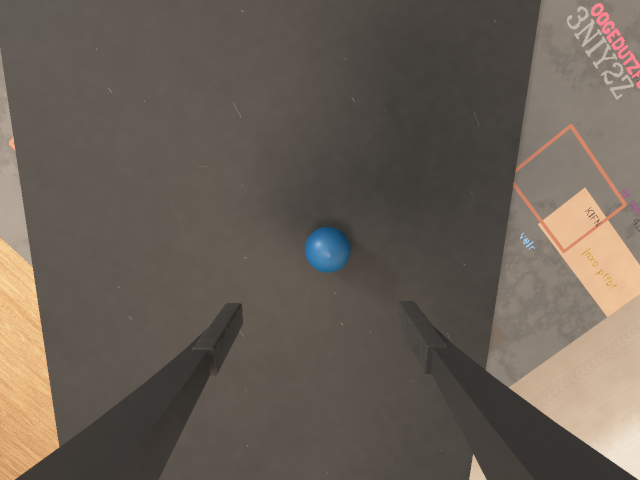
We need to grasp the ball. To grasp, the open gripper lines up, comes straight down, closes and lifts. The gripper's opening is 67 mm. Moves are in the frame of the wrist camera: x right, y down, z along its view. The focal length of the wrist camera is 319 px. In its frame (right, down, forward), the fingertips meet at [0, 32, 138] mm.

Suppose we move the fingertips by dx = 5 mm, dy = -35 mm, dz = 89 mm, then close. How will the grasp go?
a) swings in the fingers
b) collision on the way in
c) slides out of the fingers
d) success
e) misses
c

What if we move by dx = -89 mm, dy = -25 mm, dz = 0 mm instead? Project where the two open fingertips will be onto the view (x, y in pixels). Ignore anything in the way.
[38, 255] and [192, 253]

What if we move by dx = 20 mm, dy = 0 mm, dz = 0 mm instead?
[288, 313] and [443, 312]

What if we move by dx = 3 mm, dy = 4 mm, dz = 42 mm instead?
[265, 304] and [383, 302]

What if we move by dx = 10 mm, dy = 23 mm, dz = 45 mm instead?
[279, 335] and [396, 334]
